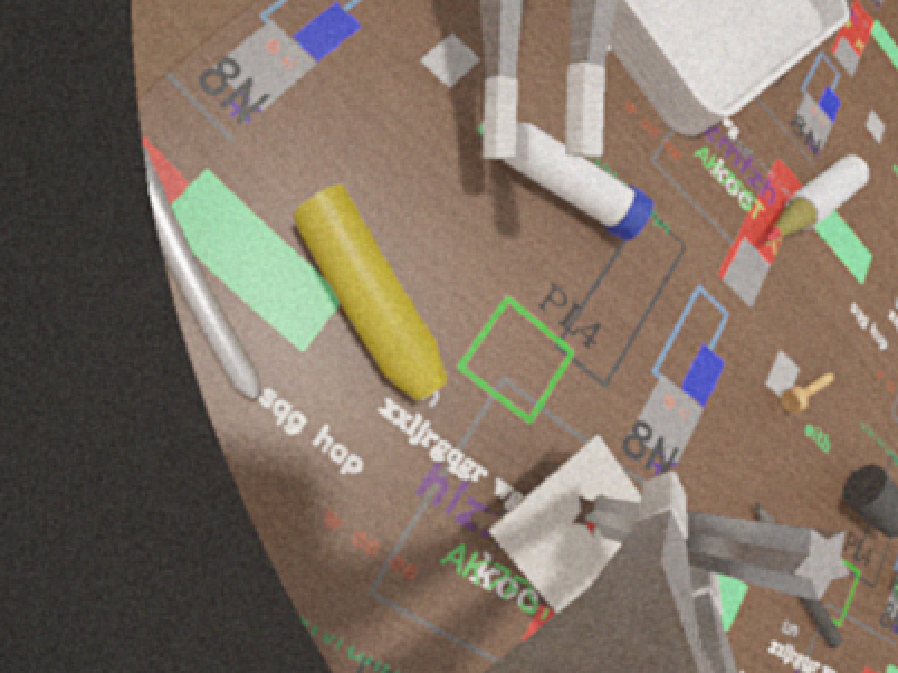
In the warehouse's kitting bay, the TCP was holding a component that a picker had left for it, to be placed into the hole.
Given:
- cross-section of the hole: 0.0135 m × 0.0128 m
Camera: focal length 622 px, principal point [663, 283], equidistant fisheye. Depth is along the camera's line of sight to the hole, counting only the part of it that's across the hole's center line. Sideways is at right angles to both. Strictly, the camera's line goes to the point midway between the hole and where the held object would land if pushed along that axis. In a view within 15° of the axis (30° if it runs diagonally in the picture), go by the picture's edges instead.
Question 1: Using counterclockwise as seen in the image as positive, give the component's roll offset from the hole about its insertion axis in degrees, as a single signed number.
-13

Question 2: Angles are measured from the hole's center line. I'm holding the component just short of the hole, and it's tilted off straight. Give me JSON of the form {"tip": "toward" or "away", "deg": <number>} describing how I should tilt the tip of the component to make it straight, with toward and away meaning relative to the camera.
{"tip": "toward", "deg": 8}

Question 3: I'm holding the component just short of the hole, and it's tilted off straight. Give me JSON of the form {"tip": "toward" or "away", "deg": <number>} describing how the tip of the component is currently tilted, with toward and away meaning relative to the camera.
{"tip": "away", "deg": 8}
